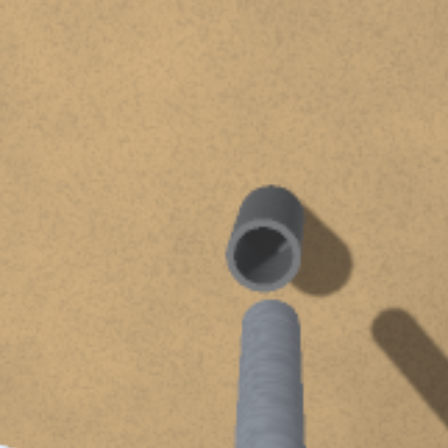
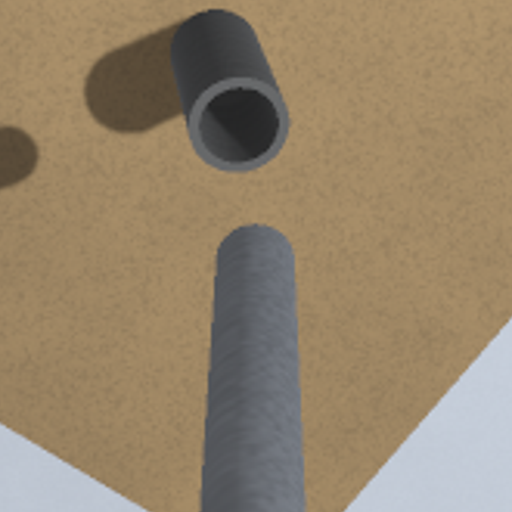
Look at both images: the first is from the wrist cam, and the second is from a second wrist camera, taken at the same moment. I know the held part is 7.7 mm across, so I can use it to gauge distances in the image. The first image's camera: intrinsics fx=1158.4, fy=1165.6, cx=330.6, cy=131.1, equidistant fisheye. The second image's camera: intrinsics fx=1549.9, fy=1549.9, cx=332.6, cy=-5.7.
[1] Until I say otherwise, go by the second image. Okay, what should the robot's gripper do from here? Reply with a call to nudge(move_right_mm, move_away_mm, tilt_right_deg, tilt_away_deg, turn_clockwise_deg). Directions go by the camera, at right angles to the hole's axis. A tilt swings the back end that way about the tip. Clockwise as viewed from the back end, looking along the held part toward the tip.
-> nudge(2.7, -1.3, 7, 3, 0)
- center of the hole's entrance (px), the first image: (263, 256)
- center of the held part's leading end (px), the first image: (270, 325)
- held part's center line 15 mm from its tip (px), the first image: (270, 379)
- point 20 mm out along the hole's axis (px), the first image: (255, 292)
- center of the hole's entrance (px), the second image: (239, 125)
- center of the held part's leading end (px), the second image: (255, 260)
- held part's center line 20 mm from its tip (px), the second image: (254, 362)
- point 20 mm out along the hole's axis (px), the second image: (262, 194)
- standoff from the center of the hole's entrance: 31.2 mm
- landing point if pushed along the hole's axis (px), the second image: (220, 142)
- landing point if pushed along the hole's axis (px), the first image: (280, 264)
